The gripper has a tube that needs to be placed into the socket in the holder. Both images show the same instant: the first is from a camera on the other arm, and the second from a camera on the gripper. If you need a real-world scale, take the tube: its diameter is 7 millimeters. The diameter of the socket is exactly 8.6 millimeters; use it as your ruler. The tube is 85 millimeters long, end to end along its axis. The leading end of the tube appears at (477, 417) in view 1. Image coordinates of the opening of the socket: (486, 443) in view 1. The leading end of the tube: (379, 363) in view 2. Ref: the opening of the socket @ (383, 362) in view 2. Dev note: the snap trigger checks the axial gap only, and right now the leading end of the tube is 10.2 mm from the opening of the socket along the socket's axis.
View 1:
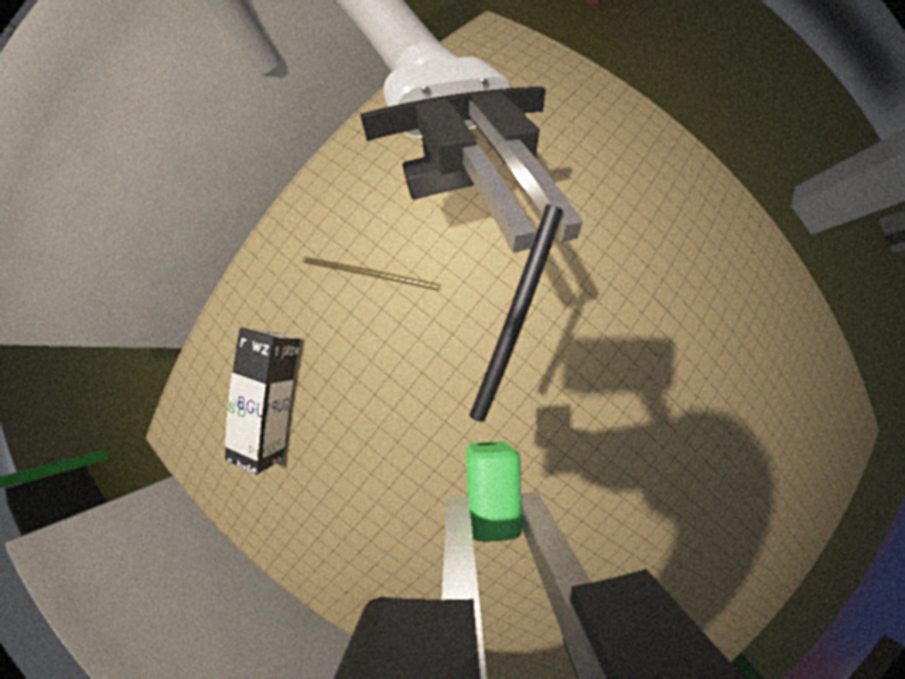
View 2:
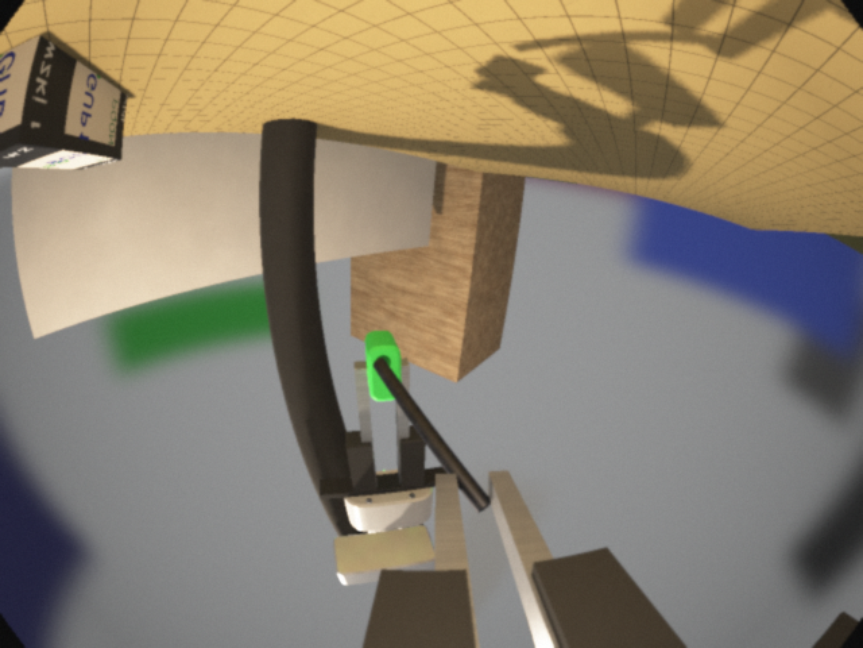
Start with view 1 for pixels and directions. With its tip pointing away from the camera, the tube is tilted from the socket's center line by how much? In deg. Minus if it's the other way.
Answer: 23

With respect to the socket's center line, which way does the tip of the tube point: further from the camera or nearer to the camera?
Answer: further

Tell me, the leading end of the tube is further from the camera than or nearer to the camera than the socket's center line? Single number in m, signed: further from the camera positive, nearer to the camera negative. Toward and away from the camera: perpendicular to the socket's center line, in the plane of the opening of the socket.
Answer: 0.0036

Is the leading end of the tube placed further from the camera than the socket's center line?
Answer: yes

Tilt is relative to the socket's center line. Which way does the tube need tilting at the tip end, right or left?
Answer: Right

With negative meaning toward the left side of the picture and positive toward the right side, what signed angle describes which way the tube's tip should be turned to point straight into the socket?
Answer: +22°
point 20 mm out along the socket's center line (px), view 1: (484, 392)
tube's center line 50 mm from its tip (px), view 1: (523, 297)
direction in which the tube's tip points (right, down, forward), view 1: [-0.32, 0.92, 0.24]
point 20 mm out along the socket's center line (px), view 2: (387, 377)
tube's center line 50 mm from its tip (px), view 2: (434, 441)
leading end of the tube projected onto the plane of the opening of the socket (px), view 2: (377, 356)
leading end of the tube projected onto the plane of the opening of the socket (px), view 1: (478, 443)

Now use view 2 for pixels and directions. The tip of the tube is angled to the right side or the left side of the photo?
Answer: It is angled to the left side.
